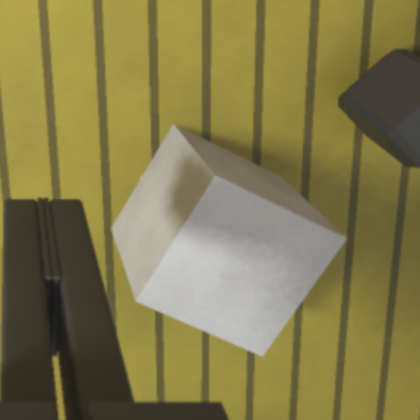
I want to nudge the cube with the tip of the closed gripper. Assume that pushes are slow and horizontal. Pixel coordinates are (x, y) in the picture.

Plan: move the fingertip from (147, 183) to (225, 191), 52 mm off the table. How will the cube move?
It slides, and turns clockwise by about 25° (seen from above).
